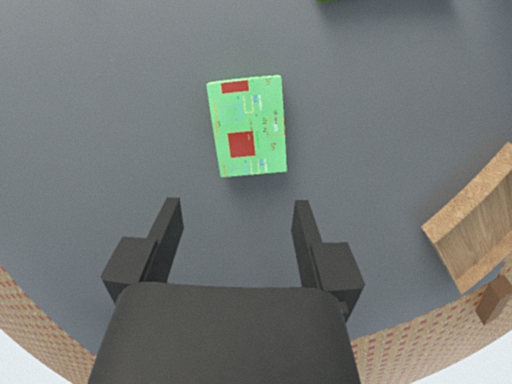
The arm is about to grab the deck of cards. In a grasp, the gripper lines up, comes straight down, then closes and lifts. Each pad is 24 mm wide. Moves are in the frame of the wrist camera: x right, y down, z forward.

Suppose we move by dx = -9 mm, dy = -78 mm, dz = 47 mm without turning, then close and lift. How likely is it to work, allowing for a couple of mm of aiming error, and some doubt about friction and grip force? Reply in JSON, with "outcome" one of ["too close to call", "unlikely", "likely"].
{"outcome": "unlikely"}
